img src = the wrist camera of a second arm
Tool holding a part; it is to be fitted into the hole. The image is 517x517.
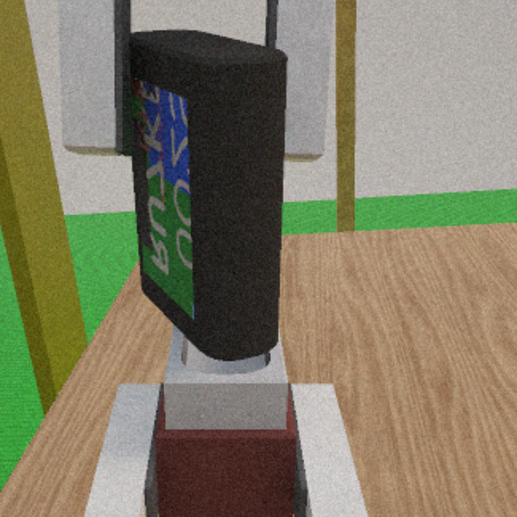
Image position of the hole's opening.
(225, 328)
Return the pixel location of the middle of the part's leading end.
(205, 315)
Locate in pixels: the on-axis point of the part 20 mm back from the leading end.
(201, 192)
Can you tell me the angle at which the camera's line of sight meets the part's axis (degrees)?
65°
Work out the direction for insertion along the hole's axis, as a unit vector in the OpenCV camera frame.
[0.00, 0.88, 0.48]
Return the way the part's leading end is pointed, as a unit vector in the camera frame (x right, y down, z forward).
[0.01, 0.84, 0.55]
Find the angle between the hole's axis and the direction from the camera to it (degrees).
68°
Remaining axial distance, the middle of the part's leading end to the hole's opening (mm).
2.4 mm
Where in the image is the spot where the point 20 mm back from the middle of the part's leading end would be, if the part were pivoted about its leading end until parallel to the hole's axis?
(203, 189)
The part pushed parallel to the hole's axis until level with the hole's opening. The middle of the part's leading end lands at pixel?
(205, 328)
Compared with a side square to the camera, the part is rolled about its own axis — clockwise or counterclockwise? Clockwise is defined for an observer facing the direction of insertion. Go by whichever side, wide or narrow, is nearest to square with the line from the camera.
Counterclockwise
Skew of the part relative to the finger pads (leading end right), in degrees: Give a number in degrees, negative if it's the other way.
2
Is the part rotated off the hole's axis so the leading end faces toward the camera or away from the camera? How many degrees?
Away, 4°
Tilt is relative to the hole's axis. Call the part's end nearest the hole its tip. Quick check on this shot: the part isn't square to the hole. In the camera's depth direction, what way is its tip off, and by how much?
Away from the camera, 4°
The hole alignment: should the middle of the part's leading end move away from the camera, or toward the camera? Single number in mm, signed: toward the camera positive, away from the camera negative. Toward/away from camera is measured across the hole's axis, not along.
0.2
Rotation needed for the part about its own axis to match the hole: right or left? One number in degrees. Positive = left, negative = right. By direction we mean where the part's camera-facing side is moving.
26
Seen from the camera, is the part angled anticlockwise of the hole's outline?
Yes
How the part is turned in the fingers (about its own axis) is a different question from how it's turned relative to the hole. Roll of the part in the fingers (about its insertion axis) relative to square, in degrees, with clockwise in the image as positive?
-26°
